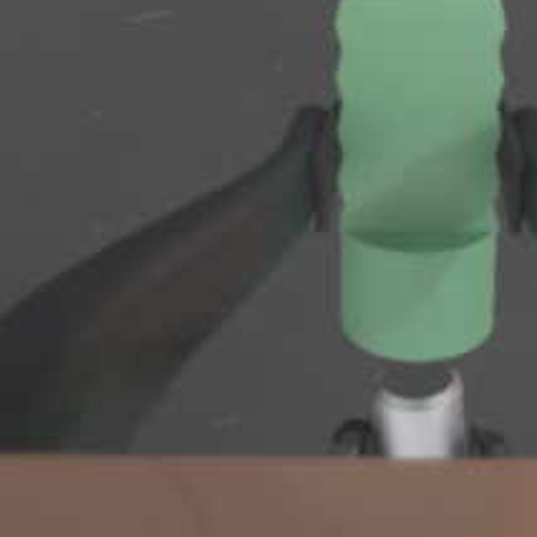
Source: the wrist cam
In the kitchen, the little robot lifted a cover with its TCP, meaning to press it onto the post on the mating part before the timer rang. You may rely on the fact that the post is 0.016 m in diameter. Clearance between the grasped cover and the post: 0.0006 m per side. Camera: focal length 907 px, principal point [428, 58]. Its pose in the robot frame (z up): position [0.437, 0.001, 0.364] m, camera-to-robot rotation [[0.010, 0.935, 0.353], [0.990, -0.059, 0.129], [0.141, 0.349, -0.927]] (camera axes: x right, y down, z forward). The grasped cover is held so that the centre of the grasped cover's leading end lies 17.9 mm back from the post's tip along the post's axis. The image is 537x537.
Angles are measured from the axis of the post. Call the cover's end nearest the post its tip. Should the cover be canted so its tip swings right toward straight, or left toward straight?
Right
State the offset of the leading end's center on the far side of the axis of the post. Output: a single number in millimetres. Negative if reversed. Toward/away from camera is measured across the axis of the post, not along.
-12.3
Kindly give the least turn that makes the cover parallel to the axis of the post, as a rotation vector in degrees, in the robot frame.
[0, -2, 2]
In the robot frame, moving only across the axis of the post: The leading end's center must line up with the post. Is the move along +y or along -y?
+y
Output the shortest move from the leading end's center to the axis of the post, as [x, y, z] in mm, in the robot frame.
[1.8, 0.8, -12.2]
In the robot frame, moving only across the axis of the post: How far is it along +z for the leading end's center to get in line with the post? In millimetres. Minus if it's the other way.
-12.2
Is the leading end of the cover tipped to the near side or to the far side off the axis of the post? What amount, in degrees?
far side, 2°
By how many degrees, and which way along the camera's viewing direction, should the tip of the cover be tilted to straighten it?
2° toward the camera
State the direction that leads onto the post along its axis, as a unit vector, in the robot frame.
[0.99, 0.00, 0.15]
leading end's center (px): [417, 319]
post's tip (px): [416, 378]
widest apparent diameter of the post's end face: 74 px
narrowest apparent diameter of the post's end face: 41 px
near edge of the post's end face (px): [417, 399]
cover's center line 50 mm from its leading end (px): [420, 10]
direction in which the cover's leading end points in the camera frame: [-0.01, 0.97, 0.25]
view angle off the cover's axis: 60°
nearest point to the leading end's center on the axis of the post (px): [413, 284]
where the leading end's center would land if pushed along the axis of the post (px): [421, 420]
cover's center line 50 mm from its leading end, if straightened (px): [406, 8]
